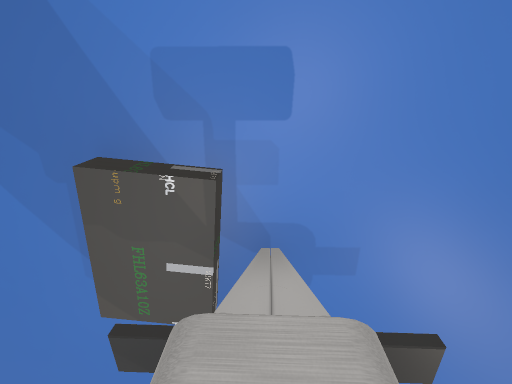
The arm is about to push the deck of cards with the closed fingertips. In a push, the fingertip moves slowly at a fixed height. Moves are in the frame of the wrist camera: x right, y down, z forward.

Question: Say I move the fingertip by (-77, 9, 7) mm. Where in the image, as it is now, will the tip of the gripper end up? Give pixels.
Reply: (146, 266)

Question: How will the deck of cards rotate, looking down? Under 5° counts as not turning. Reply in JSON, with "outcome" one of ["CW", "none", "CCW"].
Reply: {"outcome": "CW"}
